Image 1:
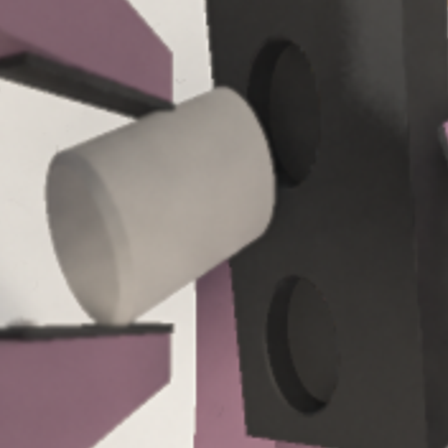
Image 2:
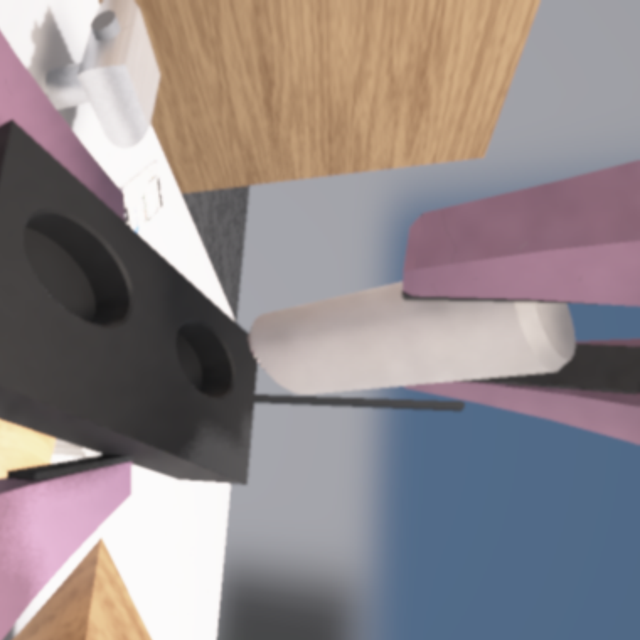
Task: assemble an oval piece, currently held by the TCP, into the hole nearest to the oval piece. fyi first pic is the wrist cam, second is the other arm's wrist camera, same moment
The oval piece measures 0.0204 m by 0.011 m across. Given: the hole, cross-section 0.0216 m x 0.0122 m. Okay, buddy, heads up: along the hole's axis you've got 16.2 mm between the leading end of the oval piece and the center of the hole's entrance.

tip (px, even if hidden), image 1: (238, 163)
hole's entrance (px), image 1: (280, 115)
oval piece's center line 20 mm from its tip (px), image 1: (149, 211)
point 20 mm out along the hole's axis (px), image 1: (199, 119)
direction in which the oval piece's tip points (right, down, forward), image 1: [0.62, -0.41, 0.67]
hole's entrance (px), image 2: (208, 360)
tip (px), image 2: (284, 355)
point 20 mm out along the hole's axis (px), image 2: (323, 350)
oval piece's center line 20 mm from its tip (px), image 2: (429, 333)
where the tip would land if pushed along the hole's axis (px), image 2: (189, 364)
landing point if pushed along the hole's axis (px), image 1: (300, 155)
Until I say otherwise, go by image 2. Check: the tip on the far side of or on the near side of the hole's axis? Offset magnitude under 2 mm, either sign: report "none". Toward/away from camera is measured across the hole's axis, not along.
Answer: near side
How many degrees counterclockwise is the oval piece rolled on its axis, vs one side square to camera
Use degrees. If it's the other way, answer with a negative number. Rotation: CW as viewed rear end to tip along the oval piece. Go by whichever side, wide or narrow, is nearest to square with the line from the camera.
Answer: -24
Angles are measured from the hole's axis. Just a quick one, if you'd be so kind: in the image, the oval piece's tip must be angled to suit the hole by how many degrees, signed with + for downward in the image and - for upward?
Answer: -4°
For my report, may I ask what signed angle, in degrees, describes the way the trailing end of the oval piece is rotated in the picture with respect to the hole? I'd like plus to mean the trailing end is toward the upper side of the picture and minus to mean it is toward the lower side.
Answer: +4°
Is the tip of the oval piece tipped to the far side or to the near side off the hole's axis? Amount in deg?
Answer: far side, 11 degrees
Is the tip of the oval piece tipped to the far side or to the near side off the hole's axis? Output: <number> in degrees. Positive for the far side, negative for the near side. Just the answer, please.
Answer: 11
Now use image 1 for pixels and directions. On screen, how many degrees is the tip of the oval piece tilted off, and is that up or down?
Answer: 12°, up
